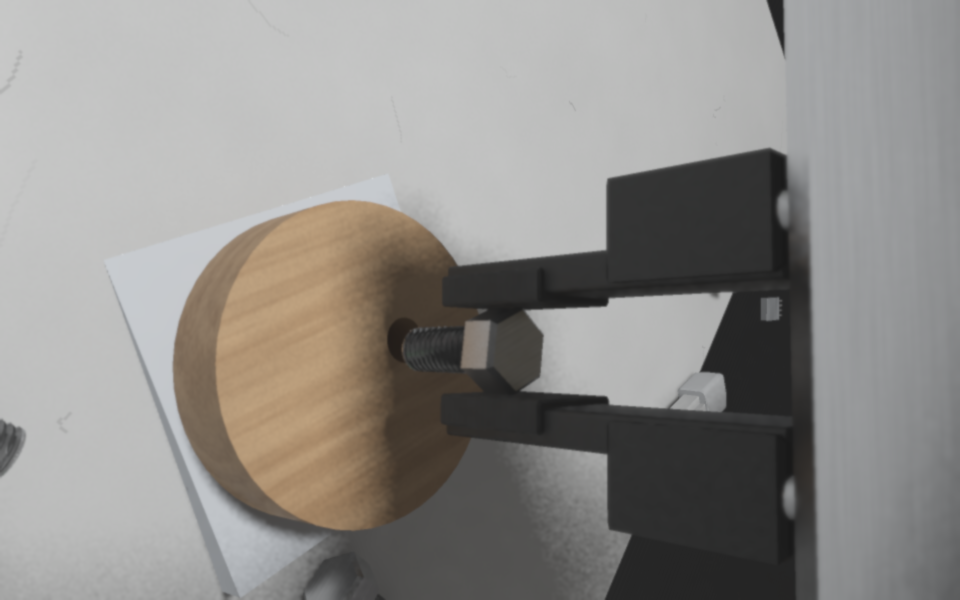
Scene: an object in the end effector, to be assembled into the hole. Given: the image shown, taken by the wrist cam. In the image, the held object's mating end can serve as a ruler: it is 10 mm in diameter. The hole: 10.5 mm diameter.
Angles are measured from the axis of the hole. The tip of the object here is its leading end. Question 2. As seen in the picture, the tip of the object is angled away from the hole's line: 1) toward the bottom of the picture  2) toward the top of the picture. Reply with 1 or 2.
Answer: 2
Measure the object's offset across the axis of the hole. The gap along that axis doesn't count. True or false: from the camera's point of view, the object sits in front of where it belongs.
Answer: True
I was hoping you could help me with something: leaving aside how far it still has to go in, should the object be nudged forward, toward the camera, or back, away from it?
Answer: back
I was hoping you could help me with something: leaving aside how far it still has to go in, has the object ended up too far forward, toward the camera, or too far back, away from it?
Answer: forward
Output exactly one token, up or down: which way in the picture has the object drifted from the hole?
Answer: down
